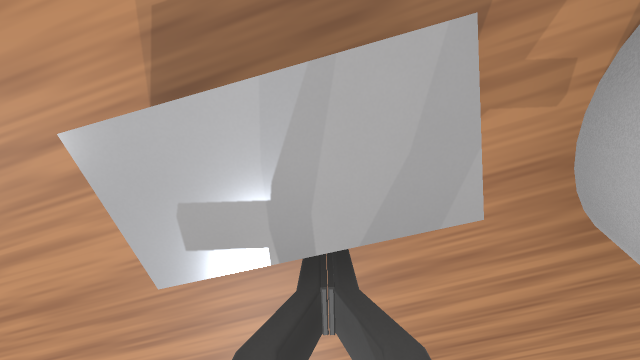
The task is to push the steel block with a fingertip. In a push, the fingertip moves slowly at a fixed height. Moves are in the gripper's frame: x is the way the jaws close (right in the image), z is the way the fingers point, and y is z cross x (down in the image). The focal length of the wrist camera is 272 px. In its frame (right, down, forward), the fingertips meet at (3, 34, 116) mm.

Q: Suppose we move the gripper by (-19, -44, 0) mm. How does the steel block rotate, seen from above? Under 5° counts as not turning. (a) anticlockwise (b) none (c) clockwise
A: c

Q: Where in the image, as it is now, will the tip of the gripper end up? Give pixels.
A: (271, 165)

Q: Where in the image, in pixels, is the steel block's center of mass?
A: (291, 156)

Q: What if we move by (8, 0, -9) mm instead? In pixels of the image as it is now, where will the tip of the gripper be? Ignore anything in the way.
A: (348, 275)
